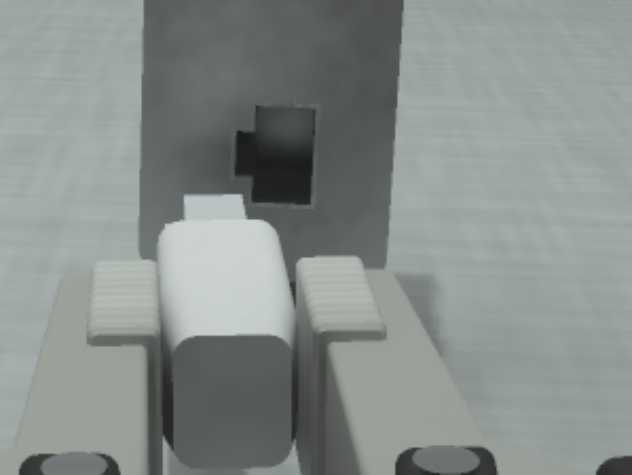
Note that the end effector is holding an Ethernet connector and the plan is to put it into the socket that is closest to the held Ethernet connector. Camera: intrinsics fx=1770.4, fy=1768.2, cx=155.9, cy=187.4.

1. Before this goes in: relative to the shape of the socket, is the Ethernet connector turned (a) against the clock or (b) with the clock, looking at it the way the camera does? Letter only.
a

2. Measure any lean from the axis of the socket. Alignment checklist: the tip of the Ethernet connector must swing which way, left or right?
right

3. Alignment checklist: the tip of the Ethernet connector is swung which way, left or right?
left

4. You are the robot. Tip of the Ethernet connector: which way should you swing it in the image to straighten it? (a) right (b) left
a

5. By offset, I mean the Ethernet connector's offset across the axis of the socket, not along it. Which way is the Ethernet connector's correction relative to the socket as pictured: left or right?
Right

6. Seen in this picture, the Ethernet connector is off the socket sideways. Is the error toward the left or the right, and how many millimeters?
Toward the left, 7.0 mm

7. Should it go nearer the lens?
Yes

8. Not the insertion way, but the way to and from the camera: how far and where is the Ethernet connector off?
6.6 mm too far from the camera

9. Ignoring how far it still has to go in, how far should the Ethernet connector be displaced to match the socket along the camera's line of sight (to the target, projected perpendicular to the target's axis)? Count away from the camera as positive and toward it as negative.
-6.6 mm
